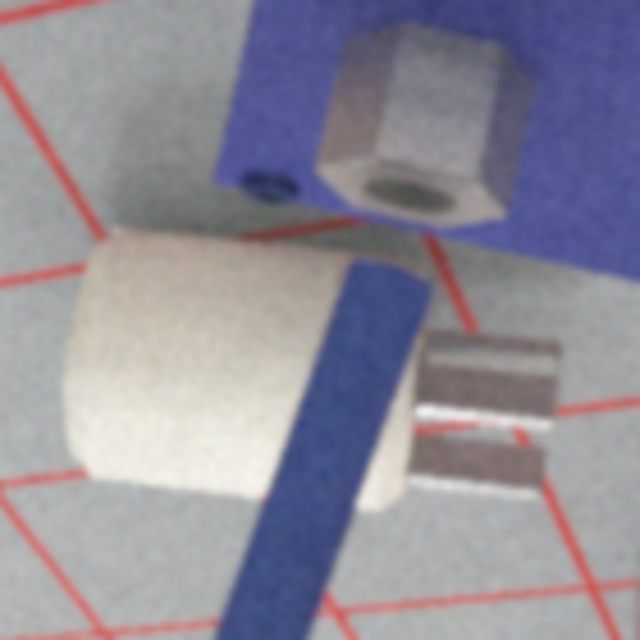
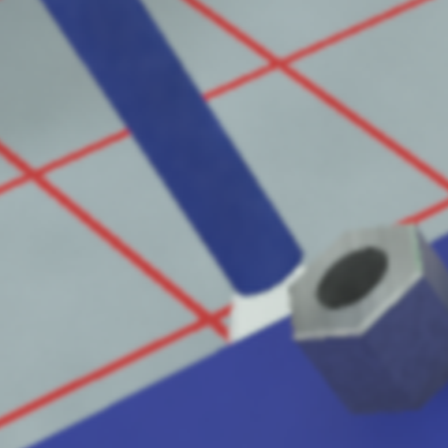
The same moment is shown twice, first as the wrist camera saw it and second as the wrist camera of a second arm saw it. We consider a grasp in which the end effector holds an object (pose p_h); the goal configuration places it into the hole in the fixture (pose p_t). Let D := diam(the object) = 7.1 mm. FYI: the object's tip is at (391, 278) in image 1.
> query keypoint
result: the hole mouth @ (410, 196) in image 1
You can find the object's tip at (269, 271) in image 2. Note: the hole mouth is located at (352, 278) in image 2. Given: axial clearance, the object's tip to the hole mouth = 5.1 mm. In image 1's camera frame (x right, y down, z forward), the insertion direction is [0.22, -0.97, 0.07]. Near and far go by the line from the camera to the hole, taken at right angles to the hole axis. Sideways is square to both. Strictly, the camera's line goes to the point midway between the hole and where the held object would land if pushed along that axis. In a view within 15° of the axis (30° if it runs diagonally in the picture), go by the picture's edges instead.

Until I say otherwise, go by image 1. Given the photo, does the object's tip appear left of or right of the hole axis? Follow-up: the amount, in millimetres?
0.1 mm left

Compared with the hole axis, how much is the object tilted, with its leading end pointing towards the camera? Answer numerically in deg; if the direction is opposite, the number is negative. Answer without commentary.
-2.1

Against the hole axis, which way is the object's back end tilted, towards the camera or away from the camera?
Towards

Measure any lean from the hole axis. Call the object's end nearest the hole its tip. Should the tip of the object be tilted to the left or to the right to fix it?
The tip should be tilted to the left.

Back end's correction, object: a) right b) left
a

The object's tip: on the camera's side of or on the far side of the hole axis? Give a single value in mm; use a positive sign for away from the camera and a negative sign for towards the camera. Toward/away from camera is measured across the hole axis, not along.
5.7

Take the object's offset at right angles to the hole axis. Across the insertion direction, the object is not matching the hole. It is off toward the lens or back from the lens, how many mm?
Back from the lens, 5.7 mm.
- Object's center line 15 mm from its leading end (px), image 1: (328, 453)
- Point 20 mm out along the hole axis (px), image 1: (354, 448)
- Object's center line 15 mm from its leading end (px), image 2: (182, 139)
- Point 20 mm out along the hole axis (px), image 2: (235, 120)
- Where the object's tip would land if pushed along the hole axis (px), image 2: (297, 308)
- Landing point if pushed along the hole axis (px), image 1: (405, 216)

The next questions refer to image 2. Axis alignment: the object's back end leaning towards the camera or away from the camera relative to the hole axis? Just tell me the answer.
Away
